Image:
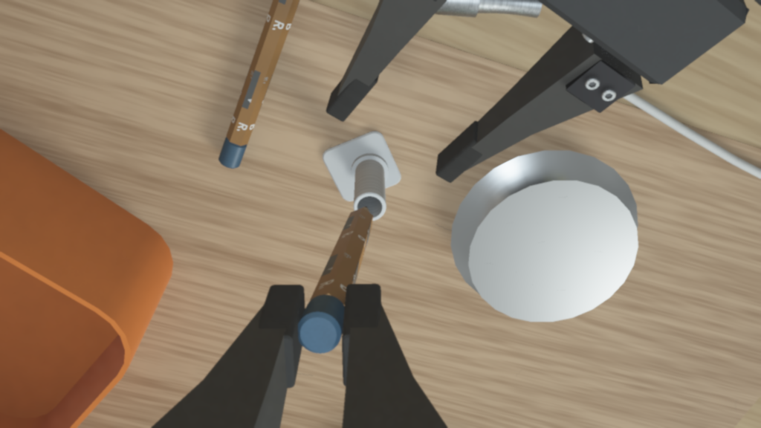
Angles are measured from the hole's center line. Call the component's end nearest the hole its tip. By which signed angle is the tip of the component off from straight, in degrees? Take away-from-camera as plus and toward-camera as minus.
+16°

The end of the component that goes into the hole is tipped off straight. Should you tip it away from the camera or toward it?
toward

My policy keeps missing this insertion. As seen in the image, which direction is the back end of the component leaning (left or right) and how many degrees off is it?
Left, 5 degrees

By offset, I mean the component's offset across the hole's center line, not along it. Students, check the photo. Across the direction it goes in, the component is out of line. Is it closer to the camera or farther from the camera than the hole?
Closer

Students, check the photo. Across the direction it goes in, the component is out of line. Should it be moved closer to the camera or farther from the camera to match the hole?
Farther

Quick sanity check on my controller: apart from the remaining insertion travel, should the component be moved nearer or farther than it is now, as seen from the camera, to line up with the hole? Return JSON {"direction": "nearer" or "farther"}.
{"direction": "farther"}

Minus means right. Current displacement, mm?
1.7 mm

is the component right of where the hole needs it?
no
